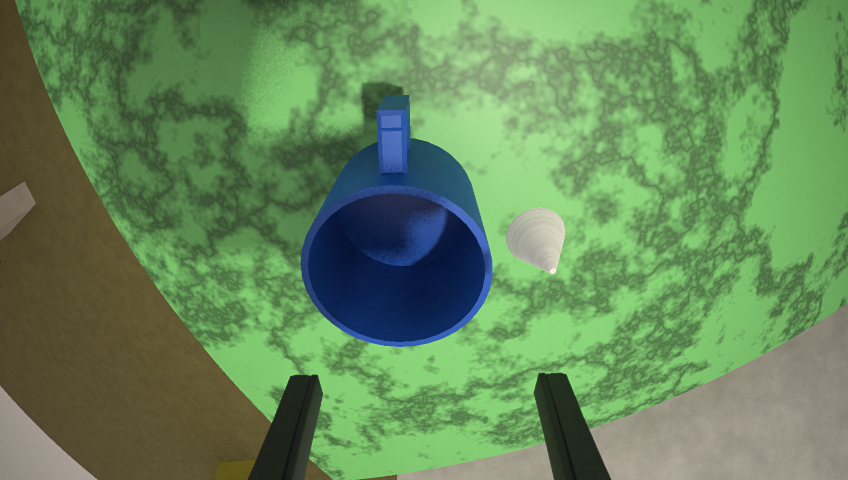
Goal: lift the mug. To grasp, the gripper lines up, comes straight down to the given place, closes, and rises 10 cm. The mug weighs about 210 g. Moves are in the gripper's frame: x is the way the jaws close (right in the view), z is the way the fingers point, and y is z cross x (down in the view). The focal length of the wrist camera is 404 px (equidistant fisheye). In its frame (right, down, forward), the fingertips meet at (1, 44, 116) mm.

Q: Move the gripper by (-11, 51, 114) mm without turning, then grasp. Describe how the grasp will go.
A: A finger catches its edge, and pushes it aside.

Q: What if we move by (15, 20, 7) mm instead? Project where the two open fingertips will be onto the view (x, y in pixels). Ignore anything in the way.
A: (375, 407) and (561, 401)

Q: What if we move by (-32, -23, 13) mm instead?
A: (223, 297) and (432, 301)

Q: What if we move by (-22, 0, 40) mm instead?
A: (286, 304) and (455, 305)

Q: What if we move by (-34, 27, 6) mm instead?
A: (251, 411) and (424, 421)
